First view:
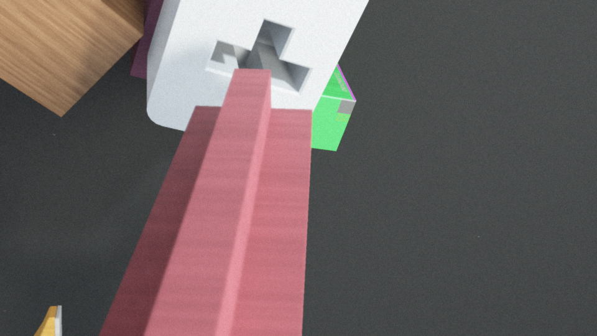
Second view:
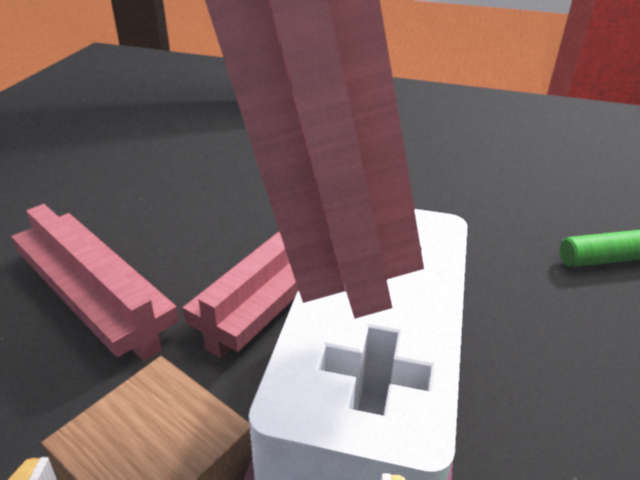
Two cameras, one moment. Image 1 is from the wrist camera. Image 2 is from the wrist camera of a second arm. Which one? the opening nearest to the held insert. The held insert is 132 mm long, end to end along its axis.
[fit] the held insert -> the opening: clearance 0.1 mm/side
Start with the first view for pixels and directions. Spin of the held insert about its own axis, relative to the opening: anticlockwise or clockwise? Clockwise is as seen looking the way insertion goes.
Anticlockwise
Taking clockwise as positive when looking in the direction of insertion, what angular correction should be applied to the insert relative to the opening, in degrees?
22.4°
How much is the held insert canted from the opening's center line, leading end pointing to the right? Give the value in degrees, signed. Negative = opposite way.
12.1
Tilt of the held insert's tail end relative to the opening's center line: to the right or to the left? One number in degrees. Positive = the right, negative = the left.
-12.1
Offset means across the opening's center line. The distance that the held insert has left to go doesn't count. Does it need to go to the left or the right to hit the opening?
right
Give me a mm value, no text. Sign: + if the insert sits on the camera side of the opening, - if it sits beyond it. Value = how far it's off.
4.1
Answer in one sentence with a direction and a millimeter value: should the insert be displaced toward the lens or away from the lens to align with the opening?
It should be displaced 4.1 mm away from the lens.
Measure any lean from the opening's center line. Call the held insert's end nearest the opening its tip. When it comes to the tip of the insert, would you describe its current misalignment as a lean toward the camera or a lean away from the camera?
Away
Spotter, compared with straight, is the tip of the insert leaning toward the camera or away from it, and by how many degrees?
Away from the camera, 8.6°
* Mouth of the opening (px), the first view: (260, 69)
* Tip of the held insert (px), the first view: (254, 122)
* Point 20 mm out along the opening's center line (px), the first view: (267, 95)
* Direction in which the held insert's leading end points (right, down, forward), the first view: [0.04, -0.54, 0.84]
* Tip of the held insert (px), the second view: (359, 275)
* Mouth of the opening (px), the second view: (375, 366)
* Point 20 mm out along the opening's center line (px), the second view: (379, 326)
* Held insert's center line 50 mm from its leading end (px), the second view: (325, 133)
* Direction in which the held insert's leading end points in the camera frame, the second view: [0.23, 0.82, 0.53]
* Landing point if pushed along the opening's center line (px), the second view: (353, 363)
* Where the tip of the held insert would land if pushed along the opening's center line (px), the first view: (240, 64)
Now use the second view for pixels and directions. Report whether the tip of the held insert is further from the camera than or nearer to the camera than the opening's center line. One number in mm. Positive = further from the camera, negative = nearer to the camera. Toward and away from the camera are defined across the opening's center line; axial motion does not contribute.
0.3
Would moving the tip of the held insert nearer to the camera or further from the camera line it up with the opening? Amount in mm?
Nearer, 0.3 mm
